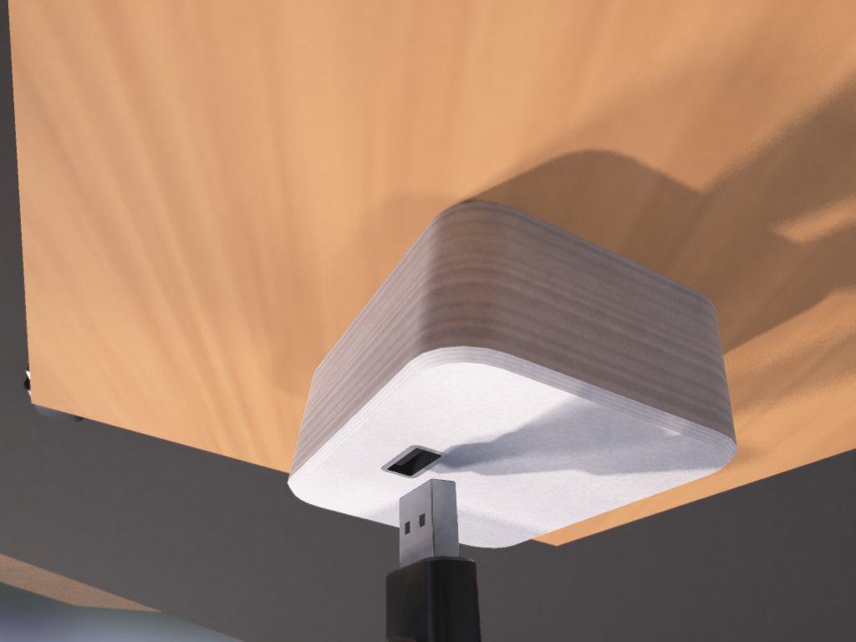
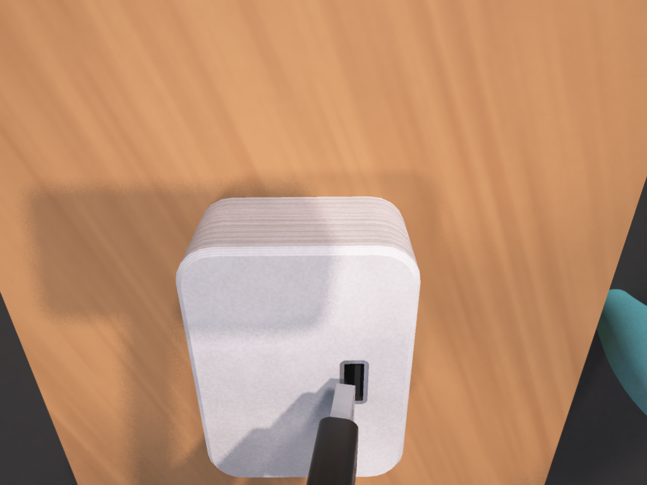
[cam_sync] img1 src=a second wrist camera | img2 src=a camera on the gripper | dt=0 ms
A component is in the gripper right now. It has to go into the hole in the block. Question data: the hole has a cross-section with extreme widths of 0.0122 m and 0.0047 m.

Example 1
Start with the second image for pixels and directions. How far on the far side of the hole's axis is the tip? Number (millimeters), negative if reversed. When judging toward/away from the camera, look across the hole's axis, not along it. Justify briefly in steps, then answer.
The second image: tip at [345, 402], hole at [353, 382]
The first image: tip at [426, 489], hole at [413, 462]
Let g be the gap along the axis, d the offset away from the second image's camera, and s the offset to the right in the second image
s ≈ -2.3 mm
In the second image it looks 4.2 mm out along the axis: 0.71 g + 0.7 d + 0.01 s = 4.2
In the first image it looks 4.0 mm out along the axis: 0.93 g - 0.34 d - 0.12 s = 4.0
Solving: g = 4.5 mm, d = 1.4 mm
Final answer: 1.4
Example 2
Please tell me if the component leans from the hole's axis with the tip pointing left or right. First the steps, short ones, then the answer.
Tip at [345, 402]
20 mm back along its center line: [333, 478]
If it were straight, that would be at [349, 479]
The difference has a component of 15.9 px left
At about 5.01 px/mm, that's 15.9 / 5.01 = 3.2 mm
Its tail end leans asin(3.2 / 20) = 9° that way, so its tip points right
Final answer: right
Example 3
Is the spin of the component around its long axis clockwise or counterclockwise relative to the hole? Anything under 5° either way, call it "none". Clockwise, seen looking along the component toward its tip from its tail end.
none
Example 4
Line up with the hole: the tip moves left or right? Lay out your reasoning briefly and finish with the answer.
Tip at [345, 402], hole at [353, 382]
Gap along the axis ≈ 4.5 mm
Pushed straight in, it lands at [344, 387]
Its miss has a component of 9.5 px left
Scale that way ≈ 4.15 px/mm
Offset = 9.5 / 4.15 = 2.3 mm
Final answer: right
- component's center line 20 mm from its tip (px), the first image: [430, 624]
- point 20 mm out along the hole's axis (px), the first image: [396, 588]
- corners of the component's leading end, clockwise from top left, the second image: [336, 382], [355, 384], [354, 420], [335, 418]
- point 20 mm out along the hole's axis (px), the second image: [359, 454]
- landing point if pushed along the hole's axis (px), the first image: [429, 463]
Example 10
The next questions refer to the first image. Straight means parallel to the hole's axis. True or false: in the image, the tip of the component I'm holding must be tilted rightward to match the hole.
True
